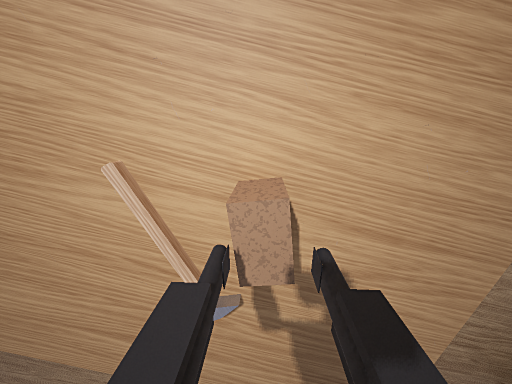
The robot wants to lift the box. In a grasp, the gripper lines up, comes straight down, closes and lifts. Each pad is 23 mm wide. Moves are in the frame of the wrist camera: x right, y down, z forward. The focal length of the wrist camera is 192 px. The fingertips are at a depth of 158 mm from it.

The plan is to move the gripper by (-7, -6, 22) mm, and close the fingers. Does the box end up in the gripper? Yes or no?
Yes
